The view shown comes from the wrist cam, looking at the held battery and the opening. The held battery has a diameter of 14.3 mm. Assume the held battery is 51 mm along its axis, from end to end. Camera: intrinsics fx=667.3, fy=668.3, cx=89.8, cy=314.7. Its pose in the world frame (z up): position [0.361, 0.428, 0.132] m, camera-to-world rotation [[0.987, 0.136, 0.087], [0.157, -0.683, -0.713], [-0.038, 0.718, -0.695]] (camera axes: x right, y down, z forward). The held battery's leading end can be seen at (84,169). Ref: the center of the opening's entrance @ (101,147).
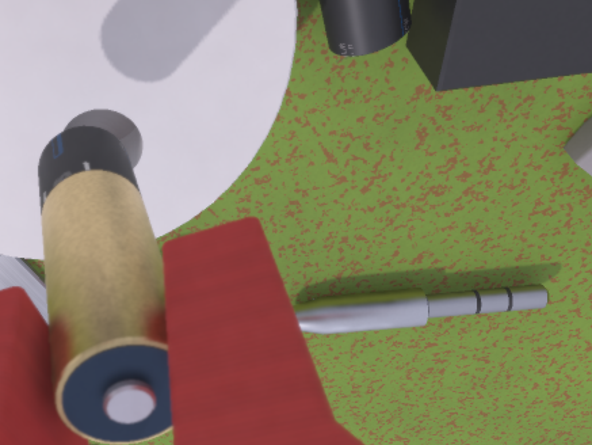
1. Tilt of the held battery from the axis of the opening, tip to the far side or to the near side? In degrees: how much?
9° to the far side
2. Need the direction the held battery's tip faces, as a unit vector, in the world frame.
[-0.11, -0.16, -0.98]
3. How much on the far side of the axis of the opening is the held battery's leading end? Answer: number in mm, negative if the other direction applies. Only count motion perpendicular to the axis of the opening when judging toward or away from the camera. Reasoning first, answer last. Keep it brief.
Tip at (84,169), opening at (101,147)
Gap along the axis ≈ 17.2 mm
Pushed straight in, it lands at (88,112)
Its miss has a component of 33.3 px to the near side
Scale that way ≈ 5.07 px/mm
Offset = 33.3 / 5.07 = 6.6 mm
Answer: -6.6
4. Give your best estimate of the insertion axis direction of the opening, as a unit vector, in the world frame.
[0.00, 0.00, -1.00]
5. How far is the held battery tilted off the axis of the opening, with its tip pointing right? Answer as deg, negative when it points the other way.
-7
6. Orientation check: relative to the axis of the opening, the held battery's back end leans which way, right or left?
Right
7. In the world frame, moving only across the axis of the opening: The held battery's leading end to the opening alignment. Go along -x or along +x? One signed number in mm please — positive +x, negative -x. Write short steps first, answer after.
Move right ≈ 2.7 mm, along [0.99, 0.11, 0.00]
Move to the far side ≈ 6.6 mm, along [0.11, -0.99, 0.00]
x: 2.7 × 0.99 + 6.6 × 0.11 = 3.4 mm
Answer: 3.4
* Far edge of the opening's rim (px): (98,181)
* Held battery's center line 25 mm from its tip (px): (101,256)
